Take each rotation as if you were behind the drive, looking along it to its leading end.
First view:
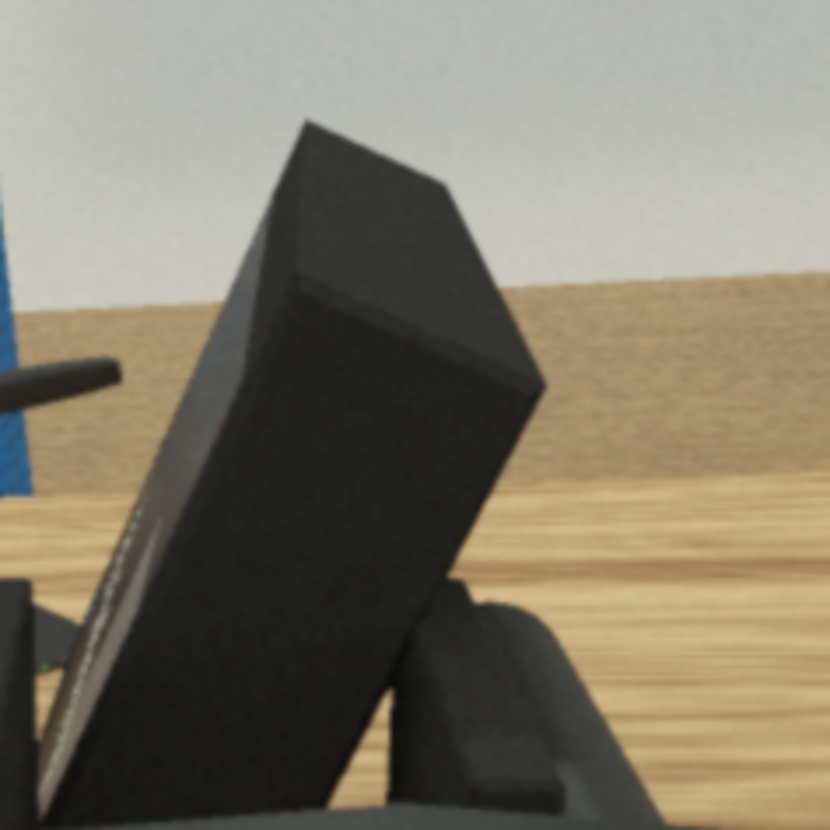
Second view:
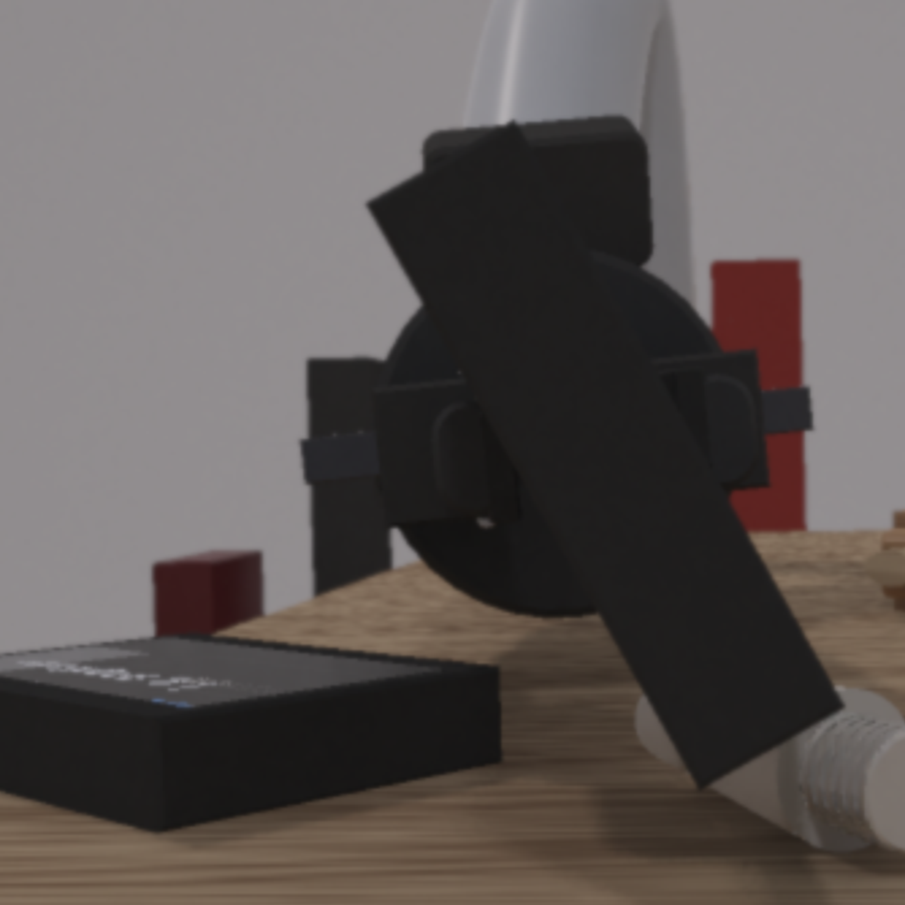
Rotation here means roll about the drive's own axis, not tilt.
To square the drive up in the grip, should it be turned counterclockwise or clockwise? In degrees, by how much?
23 degrees counterclockwise
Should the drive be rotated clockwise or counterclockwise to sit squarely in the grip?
Counterclockwise
